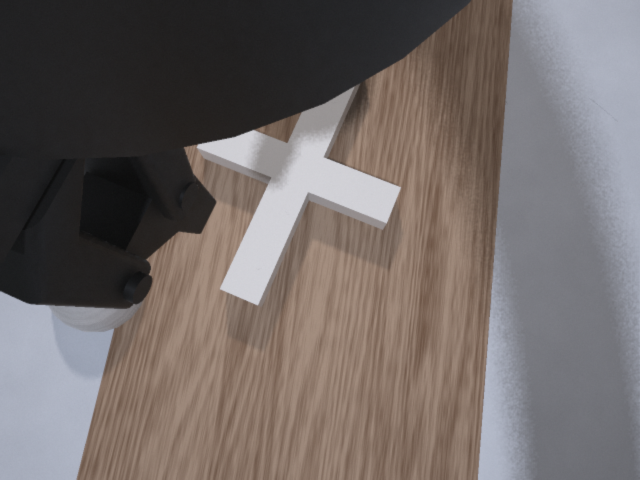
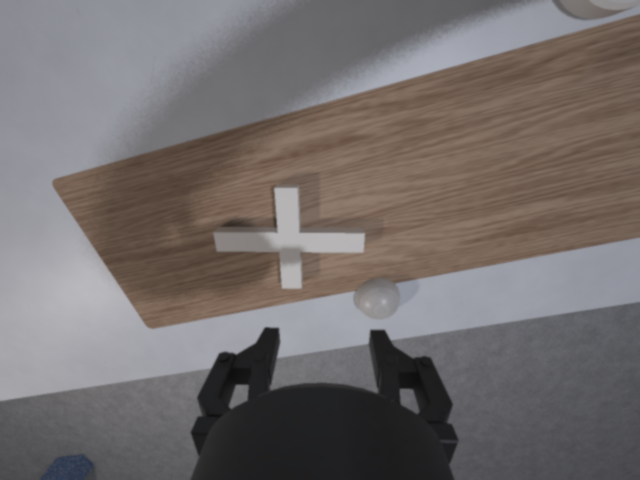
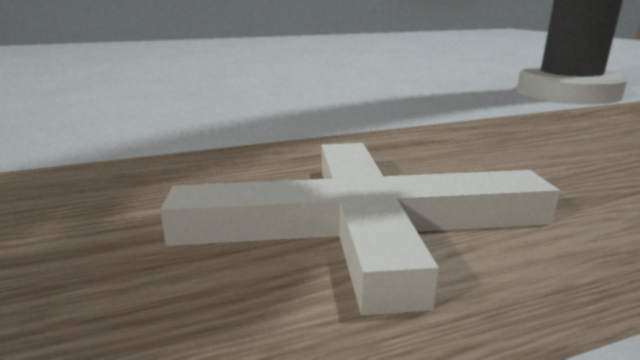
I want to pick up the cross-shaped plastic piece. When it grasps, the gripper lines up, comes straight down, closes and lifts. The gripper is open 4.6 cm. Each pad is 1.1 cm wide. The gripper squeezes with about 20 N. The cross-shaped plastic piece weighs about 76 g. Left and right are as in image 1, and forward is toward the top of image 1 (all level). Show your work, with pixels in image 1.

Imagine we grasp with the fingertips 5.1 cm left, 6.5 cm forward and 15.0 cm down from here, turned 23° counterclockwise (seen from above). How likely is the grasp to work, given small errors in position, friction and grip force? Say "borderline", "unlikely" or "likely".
Open fingertips: (209, 97) and (205, 169)
Their height above the table: 0.7 cm
Way in: clear.
The fingers overlap it by 0.8 cm from their tips.
They meet a corner or a slope.
That's too steep for friction to hold.
Answer: unlikely
